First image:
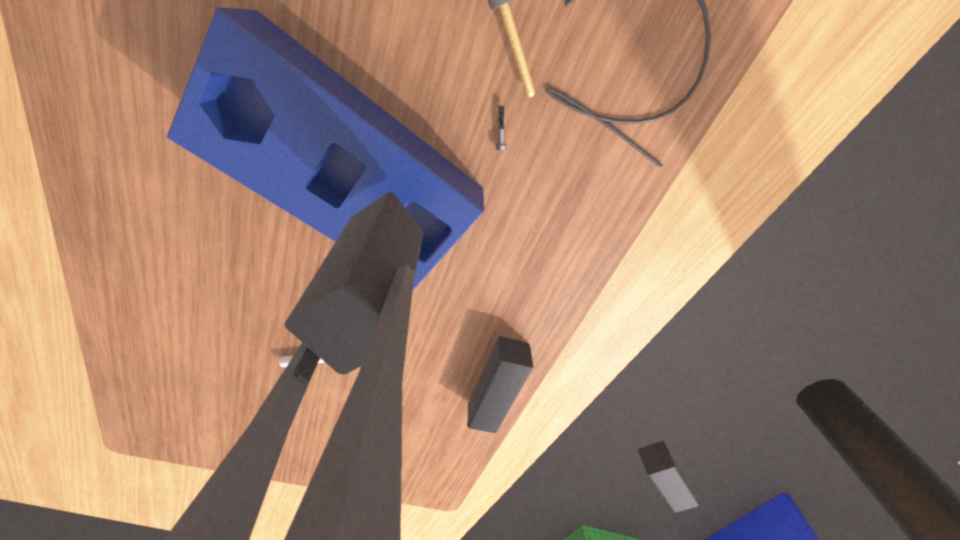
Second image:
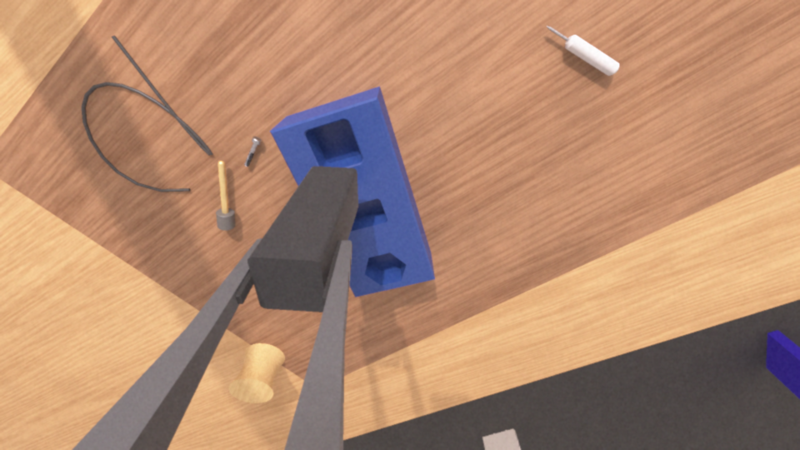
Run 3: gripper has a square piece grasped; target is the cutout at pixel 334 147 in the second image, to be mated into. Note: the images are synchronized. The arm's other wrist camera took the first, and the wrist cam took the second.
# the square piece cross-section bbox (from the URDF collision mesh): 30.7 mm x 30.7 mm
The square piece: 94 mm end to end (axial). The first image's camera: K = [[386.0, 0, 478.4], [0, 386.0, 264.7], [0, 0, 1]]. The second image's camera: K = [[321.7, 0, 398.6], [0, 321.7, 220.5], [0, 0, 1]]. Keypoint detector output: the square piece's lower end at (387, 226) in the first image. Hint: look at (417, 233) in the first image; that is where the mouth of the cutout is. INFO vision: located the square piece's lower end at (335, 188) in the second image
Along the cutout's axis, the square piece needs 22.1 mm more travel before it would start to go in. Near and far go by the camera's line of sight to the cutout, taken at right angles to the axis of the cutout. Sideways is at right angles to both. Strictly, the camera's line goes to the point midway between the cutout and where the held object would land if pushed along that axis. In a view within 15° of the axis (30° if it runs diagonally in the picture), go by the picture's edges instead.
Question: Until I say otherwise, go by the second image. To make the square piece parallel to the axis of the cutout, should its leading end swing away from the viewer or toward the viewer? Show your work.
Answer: If it were straight, the square piece would be seen about 28° from end-on
It's seen about 30° from end-on
Its tail end leans 30 - 28 = 2° away from the viewer, so its leading end points toward the viewer
So: Away
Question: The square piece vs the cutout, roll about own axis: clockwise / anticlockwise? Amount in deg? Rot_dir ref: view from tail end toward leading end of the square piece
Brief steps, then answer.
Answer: Across its leading end, its midline runs from (313, 186) to (357, 189)
Matched to the cutout, that would run from (314, 193) to (356, 182)
So it's rolled about 19° clockwise
So: Clockwise, 19°
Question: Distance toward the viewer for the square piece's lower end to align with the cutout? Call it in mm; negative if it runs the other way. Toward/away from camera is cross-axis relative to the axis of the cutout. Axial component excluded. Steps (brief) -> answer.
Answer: The second image: leading end at (335, 188), cutout at (334, 147)
The first image: leading end at (387, 226), cutout at (417, 233)
Let g be the gap along the axis, d the offset away from the second image's camera, and s the offset to the right in the second image
s ≈ 11.0 mm
In the second image it looks 23.8 mm out along the axis: 0.37 g + 0.93 d - 0.06 s = 23.8
In the first image it looks 0.9 mm out along the axis: 0.48 g - 0.79 d + 0.38 s = 0.9
Solving: g = 22.0 mm, d = 17.5 mm
So: 17.5
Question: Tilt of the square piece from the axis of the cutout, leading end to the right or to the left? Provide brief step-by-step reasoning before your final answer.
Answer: Leading end at (335, 188)
50 mm back along its center line: (315, 229)
If it were straight, that would be at (320, 228)
The difference has a component of 4.3 px to the left
At about 1.87 px/mm, that's 4.3 / 1.87 = 2.3 mm
Its tail end leans asin(2.3 / 50) = 3° that way, so its leading end points to the right
So: Right
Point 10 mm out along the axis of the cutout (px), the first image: (415, 240)
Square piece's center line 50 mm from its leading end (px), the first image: (369, 270)
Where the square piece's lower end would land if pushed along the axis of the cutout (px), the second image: (340, 174)
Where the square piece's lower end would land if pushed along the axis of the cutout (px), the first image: (394, 210)
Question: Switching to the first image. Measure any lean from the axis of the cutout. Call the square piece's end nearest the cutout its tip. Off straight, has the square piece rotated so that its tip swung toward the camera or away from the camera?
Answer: Away from the camera
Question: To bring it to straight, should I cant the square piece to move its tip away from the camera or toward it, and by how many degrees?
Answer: Tip toward the camera, 3°
